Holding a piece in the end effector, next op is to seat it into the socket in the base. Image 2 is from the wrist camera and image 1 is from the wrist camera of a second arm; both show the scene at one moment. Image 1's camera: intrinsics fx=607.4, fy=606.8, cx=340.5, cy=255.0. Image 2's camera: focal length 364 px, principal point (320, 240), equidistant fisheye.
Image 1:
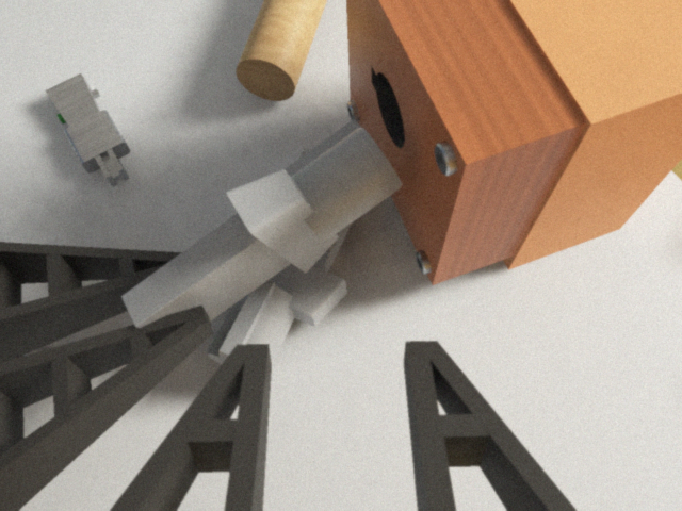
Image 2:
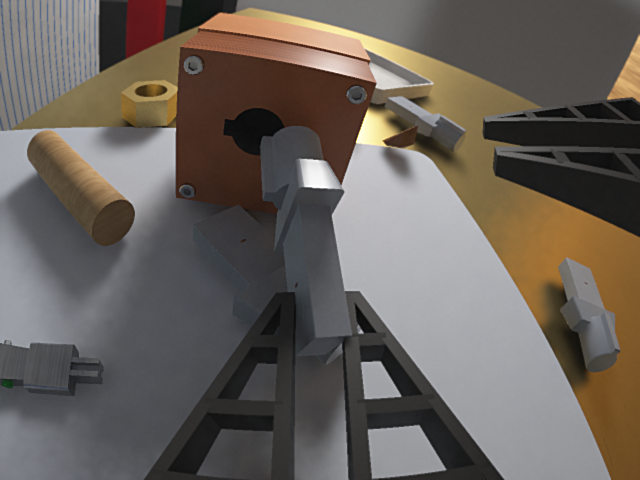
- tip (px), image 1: (382, 156)
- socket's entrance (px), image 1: (389, 110)
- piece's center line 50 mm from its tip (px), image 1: (211, 278)
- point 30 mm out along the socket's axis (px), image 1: (274, 148)
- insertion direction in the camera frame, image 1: [0.94, -0.33, 0.10]
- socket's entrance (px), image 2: (258, 132)
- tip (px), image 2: (294, 143)
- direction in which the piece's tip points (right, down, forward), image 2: [-0.13, -0.88, 0.47]
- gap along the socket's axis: 7 mm
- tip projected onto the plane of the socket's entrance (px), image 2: (295, 133)
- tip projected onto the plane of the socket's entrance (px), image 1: (410, 146)

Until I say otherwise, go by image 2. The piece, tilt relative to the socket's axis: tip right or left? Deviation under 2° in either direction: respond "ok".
left

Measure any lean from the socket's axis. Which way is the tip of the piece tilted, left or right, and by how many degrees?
Left, 10 degrees

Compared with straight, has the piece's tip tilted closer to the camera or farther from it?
Closer to the camera.

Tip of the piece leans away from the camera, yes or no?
No

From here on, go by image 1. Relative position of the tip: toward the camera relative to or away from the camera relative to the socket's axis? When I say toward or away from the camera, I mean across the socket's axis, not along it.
toward

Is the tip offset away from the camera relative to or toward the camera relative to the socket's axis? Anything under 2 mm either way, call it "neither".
toward
